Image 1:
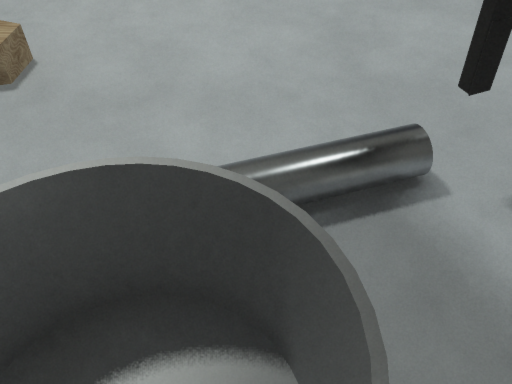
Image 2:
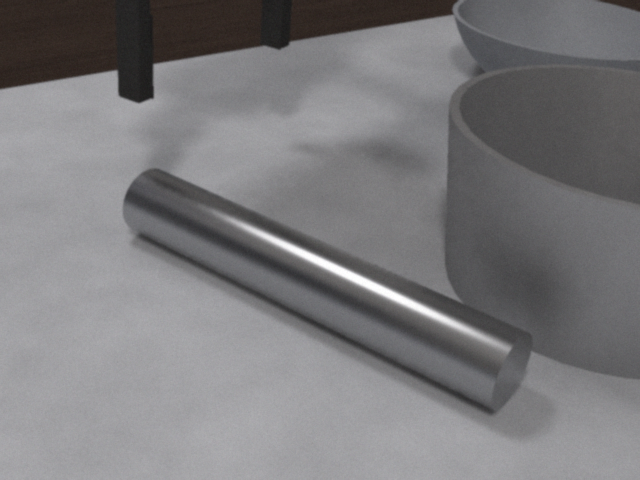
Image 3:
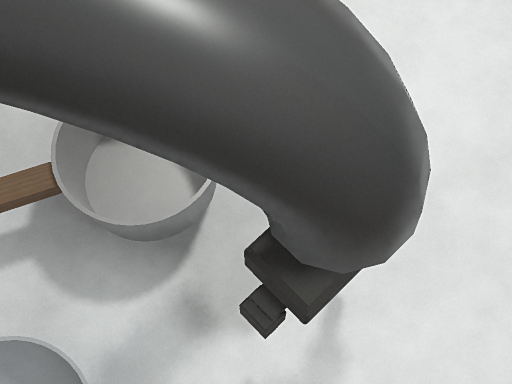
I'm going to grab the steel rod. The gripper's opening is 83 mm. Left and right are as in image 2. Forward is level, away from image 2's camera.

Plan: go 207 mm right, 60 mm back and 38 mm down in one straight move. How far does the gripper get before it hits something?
About 114 mm
